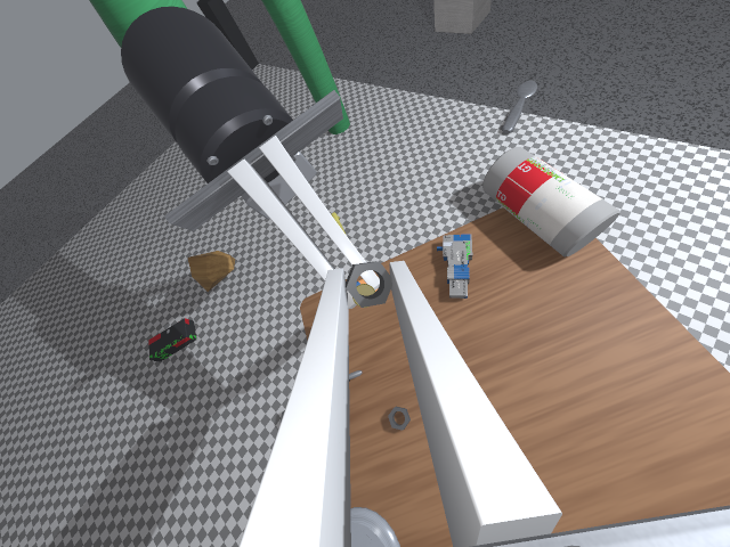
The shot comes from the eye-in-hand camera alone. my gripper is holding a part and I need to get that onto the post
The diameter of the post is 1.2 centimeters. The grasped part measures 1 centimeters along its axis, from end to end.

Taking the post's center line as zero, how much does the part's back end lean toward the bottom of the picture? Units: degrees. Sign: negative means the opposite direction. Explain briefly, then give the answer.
Leading end at x=366, y=282
10 mm back along its center line: x=370, y=284
If it were straight, that would be at x=366, y=282
The difference has a component of 2.4 px toward the bottom of the picture
At about 2.24 px/mm, that's 2.4 / 2.24 = 1.1 mm
Its back end leans asin(1.1 / 10) = 6° that way, so its leading end points toward the top of the picture
Answer: +6
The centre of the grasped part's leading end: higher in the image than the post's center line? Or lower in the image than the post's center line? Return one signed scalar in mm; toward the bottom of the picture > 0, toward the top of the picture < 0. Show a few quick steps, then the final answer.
Leading end at x=366, y=282, post at x=364, y=295
Gap along the axis ≈ 2.2 mm
Pushed straight on, it lands at x=366, y=282
Its miss has a component of 13.2 px toward the top of the picture
Scale that way ≈ 2.03 px/mm
Offset = 13.2 / 2.03 = 6.5 mm
Answer: -6.5
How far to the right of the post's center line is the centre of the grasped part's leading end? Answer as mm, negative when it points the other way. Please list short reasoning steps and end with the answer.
Leading end at x=366, y=282, post at x=364, y=295
Gap along the axis ≈ 2.2 mm
Pushed straight on, it lands at x=366, y=282
Its miss has a component of 2.6 px to the right
Scale that way ≈ 2.03 px/mm
Offset = 2.6 / 2.03 = 1.3 mm
Answer: +1.3
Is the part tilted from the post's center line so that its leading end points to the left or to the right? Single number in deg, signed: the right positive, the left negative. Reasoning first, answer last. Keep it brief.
Leading end at x=366, y=282
10 mm back along its center line: x=370, y=284
If it were straight, that would be at x=366, y=282
The difference has a component of 4.0 px to the right
At about 2.24 px/mm, that's 4.0 / 2.24 = 1.8 mm
Its back end leans asin(1.8 / 10) = 10° that way, so its leading end points to the left
Answer: -10
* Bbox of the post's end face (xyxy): [352, 284, 375, 307]
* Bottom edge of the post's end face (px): x=364, y=307
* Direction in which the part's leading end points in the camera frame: [-0.20, -0.06, 0.98]
